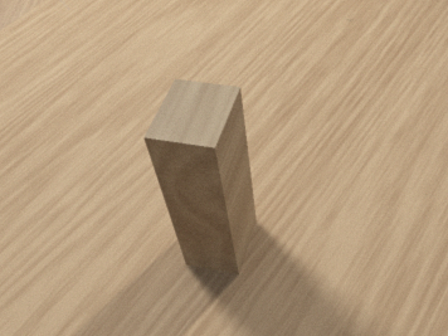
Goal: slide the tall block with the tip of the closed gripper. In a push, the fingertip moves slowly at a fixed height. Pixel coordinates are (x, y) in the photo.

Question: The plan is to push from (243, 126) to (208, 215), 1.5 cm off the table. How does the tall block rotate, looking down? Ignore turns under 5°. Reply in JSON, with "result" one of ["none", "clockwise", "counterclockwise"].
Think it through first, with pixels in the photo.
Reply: In the photo, it goes mostly down.
The center of mass is at (210, 186). Projected to the push's height, it's at (217, 220).
The push's line passes left of the center of mass.
Pushing down, left of the center of mass, turns it counterclockwise.
Answer: {"result": "counterclockwise"}
